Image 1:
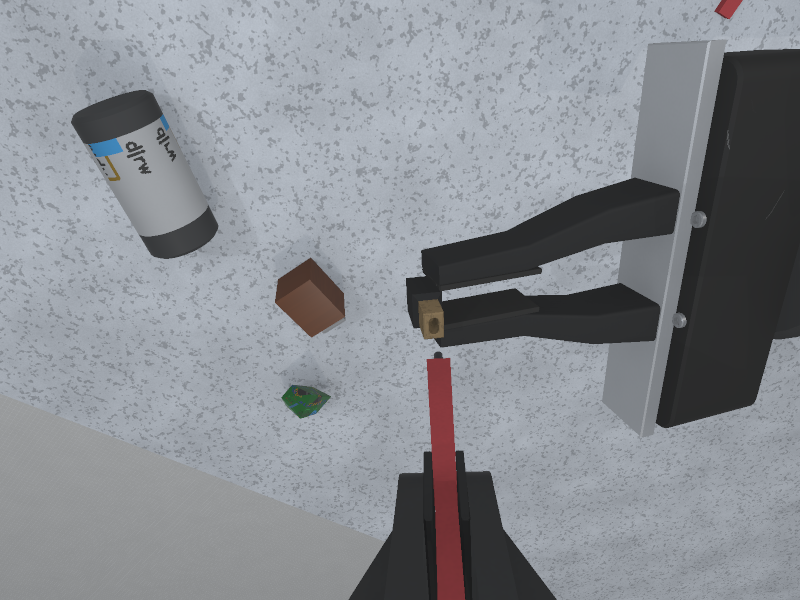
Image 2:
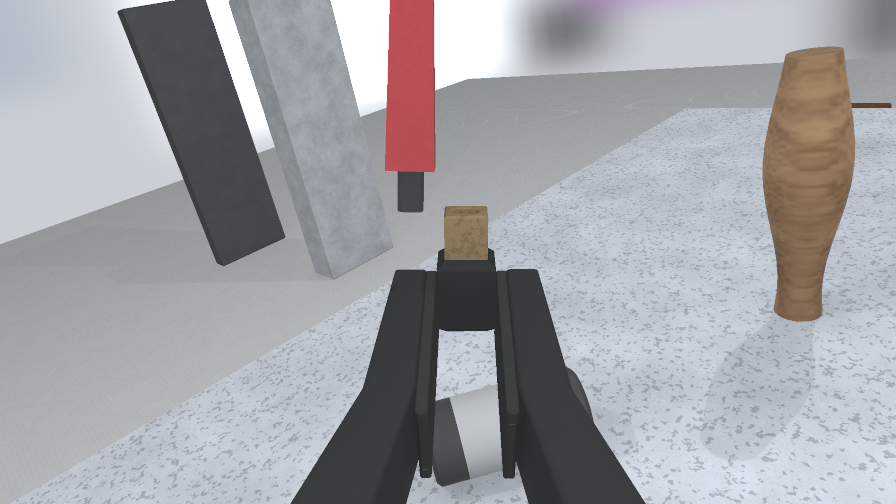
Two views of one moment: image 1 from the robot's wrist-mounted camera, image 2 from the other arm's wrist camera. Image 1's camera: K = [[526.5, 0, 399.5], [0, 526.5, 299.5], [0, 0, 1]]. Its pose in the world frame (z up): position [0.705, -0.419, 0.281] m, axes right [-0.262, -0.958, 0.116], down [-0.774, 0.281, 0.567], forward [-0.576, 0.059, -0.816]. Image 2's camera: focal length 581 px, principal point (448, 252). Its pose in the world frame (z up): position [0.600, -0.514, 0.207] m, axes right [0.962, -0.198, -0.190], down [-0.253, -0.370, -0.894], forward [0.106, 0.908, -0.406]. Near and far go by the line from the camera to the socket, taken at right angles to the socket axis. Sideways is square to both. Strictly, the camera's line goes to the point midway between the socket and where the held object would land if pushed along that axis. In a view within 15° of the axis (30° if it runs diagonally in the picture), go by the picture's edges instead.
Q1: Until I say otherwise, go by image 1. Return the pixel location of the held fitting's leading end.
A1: (438, 358)

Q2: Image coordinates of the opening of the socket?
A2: (434, 326)

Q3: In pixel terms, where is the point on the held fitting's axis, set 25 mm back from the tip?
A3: (441, 411)

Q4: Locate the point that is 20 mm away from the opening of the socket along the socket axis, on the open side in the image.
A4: (449, 365)

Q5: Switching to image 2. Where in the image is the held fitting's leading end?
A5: (410, 211)

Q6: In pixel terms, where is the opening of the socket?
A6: (465, 210)

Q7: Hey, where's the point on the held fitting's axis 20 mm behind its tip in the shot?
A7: (411, 95)

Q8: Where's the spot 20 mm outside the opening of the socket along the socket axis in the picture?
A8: (465, 97)

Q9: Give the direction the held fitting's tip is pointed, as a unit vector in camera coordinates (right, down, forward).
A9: [-0.03, 0.96, 0.28]

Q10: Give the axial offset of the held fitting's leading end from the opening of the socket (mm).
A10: 0.3

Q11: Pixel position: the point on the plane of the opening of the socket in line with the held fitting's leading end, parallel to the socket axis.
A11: (410, 212)

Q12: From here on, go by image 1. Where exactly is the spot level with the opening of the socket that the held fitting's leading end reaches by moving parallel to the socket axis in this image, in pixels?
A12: (438, 357)

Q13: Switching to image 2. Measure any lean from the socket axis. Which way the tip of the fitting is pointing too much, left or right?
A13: It points too much to the left.

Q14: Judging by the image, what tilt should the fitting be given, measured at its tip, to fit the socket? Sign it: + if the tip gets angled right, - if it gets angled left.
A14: 2.9°

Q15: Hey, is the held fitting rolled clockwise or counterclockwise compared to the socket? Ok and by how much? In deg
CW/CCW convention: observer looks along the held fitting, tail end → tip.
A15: 0.7° counterclockwise

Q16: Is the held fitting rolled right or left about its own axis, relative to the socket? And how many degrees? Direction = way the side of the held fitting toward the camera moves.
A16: 0.7° right

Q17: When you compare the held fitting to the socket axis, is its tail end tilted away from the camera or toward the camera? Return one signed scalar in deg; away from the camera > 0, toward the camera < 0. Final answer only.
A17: 9.4

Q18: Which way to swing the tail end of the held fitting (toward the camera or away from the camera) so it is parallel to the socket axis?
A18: toward

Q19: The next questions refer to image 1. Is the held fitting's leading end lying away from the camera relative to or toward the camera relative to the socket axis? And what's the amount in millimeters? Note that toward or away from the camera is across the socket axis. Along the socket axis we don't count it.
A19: 9.8 mm away
